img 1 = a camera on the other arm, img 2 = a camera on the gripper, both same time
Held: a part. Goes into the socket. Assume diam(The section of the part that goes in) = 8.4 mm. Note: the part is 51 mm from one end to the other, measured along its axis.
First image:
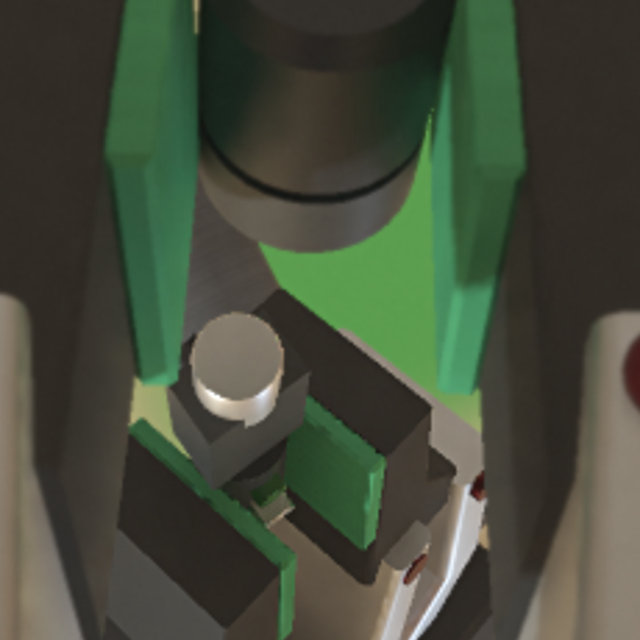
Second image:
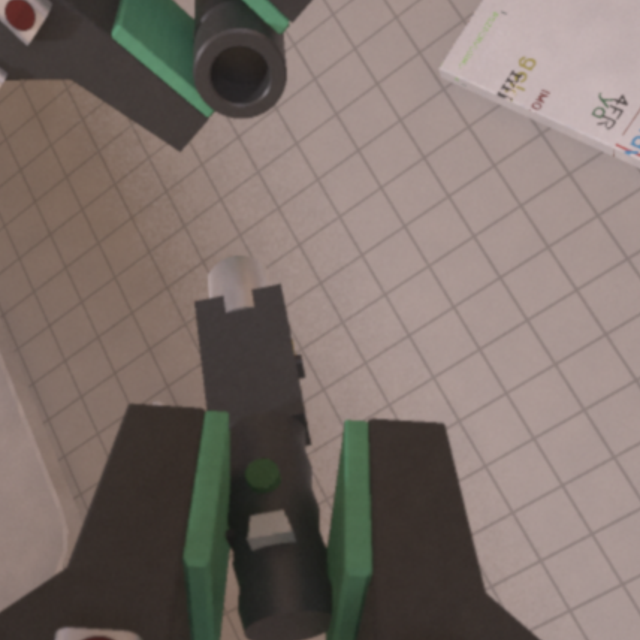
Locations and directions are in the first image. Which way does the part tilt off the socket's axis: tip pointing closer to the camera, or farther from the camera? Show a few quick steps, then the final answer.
Tip at (237, 356)
50 mm back along its center line: (238, 475)
If it were straight, that would be at (227, 520)
The difference has a component of 45.0 px farther from the camera
At about 8.55 px/mm, that's 45.0 / 8.55 = 5.3 mm
Its back end leans asin(5.3 / 50) = 6° that way, so its tip points closer to the camera
Final answer: Closer
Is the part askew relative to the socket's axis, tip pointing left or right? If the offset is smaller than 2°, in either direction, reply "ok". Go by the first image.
ok
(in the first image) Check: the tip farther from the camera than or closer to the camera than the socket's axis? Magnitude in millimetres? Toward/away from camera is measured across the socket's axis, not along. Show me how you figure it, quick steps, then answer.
The first image: tip at (237, 356), socket at (307, 155)
The second image: tip at (237, 277), socket at (240, 77)
Let g be the gap along the axis, d the offset away from the first image's camera, and s the offset to the right in the first image
s ≈ -4.0 mm
In the first image it looks 18.9 mm out along the axis: 0.49 g - 0.87 d - 0.03 s = 18.9
In the second image it looks 24.6 mm out along the axis: 0.51 g + 0.55 d - 0.66 s = 24.6
Solving: g = 41.3 mm, d = 1.7 mm
Final answer: 1.7 mm farther
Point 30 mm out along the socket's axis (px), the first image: (285, 329)
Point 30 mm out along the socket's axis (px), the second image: (244, 199)
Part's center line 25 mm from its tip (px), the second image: (260, 427)
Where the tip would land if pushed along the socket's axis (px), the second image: (233, 101)
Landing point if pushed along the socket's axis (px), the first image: (250, 129)
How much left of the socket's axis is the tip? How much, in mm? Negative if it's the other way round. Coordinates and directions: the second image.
+1.3
